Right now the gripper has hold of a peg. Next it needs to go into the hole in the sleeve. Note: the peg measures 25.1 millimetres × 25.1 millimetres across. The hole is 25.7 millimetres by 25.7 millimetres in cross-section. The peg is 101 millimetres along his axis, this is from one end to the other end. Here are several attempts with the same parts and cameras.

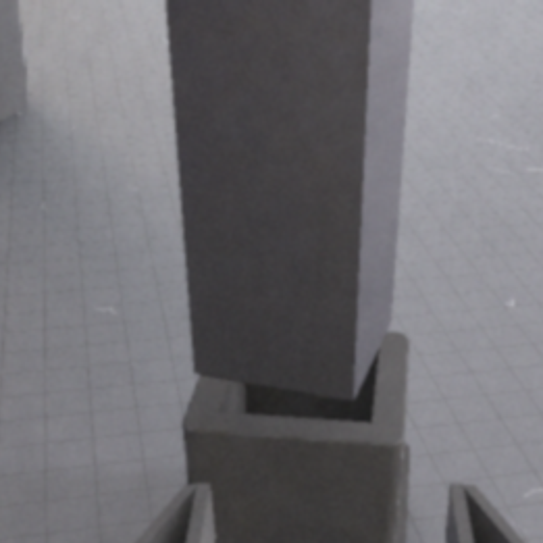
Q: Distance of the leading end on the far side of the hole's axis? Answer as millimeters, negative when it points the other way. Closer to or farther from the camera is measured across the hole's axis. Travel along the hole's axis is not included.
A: -11
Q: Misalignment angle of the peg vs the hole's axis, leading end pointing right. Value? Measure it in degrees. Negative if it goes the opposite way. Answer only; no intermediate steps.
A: 0
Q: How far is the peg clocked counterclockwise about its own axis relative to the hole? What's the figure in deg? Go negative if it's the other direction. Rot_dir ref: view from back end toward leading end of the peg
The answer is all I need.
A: -10
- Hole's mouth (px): (303, 376)
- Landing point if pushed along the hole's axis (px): (296, 411)
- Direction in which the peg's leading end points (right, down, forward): [-0.02, 0.77, 0.63]

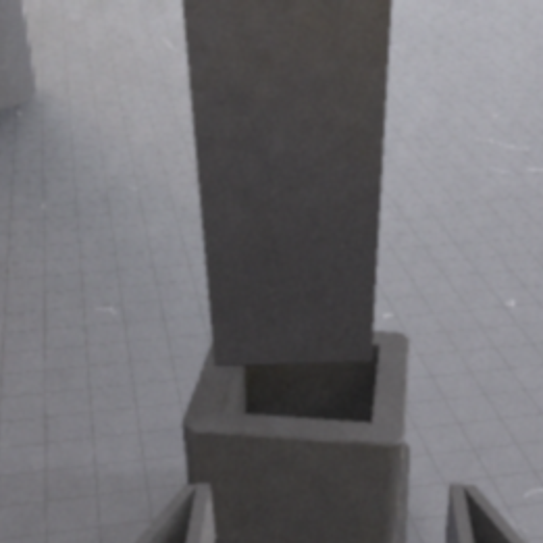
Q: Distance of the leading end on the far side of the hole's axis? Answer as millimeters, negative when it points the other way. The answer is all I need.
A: 0
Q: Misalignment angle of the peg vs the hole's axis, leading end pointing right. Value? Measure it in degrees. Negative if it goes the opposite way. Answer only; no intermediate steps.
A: +1
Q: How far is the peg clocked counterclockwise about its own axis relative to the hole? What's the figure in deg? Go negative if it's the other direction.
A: +9
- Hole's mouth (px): (303, 376)
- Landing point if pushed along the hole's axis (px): (290, 376)
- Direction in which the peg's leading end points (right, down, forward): [-0.01, 0.70, 0.71]

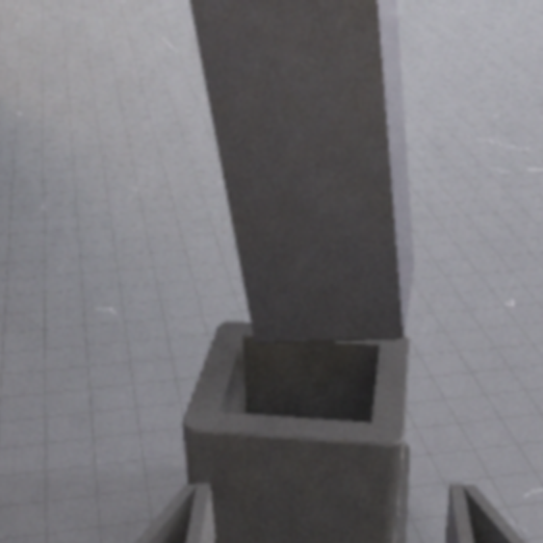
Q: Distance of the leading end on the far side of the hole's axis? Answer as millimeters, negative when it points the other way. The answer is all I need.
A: +7
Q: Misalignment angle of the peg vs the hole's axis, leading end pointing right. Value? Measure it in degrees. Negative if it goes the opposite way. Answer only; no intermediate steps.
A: +8
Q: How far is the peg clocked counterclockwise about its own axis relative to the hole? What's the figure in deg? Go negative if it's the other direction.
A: -3
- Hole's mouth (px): (303, 376)
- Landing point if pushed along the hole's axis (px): (336, 356)
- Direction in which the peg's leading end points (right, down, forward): [0.12, 0.77, 0.63]

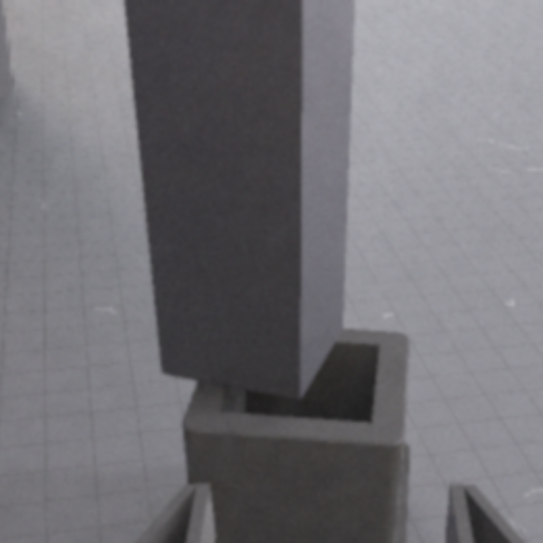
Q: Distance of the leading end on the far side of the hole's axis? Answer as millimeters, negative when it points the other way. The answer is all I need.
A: +5
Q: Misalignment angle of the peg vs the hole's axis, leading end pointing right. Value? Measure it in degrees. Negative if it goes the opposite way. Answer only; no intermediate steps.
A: 0
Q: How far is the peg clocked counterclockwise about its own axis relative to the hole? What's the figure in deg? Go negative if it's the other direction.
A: -12
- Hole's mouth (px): (303, 376)
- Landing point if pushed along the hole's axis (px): (256, 361)
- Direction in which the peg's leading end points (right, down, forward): [-0.02, 0.77, 0.63]

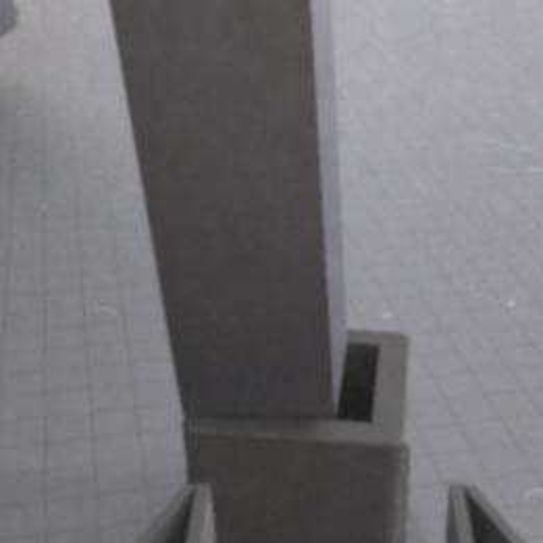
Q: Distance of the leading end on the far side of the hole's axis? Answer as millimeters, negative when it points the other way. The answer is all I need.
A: -3
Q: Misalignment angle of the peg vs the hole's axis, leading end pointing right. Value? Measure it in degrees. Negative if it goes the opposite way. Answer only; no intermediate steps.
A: +4
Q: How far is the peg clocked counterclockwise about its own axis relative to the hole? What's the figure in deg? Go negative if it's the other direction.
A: 0
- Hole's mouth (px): (303, 376)
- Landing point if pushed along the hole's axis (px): (269, 385)
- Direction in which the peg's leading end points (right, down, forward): [0.05, 0.78, 0.63]

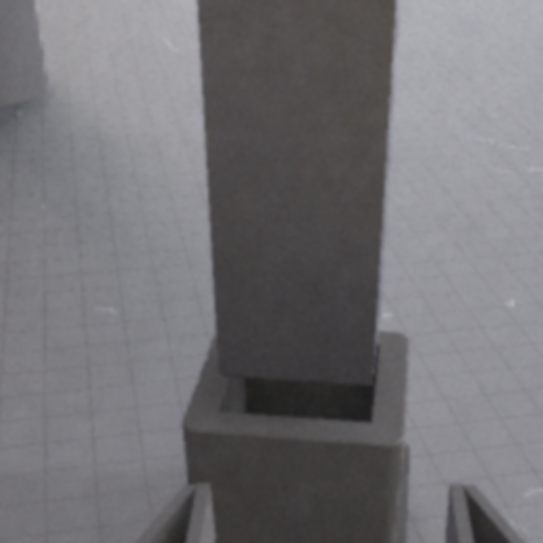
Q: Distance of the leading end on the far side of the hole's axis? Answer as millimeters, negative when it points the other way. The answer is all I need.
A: 0
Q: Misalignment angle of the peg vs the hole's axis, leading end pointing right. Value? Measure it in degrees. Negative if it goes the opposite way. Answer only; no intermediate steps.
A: 0
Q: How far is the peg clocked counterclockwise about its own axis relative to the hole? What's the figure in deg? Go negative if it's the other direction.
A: 0
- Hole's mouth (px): (303, 376)
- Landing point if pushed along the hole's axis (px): (303, 376)
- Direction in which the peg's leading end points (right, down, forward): [-0.02, 0.77, 0.63]

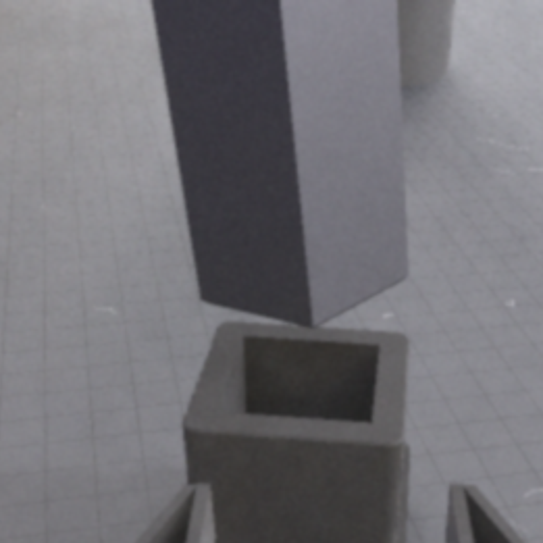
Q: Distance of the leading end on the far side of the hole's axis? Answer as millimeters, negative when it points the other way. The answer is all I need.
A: +3
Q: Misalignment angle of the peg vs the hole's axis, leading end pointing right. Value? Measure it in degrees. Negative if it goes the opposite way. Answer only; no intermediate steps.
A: +6
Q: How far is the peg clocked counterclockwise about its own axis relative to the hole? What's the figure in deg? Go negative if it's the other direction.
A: -34
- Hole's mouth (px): (303, 376)
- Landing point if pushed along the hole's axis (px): (304, 366)
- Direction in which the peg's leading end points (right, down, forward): [0.09, 0.84, 0.53]

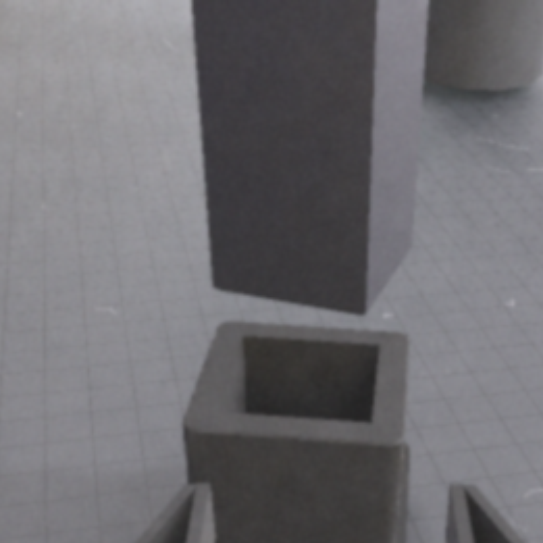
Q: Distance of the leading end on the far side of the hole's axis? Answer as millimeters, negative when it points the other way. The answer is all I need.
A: -1
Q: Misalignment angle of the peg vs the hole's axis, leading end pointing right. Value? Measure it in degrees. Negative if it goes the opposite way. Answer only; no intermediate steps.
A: +1
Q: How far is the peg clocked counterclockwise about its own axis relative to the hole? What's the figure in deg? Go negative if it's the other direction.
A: -14
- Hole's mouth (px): (303, 376)
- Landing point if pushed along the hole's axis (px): (314, 379)
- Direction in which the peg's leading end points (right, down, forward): [-0.01, 0.78, 0.63]
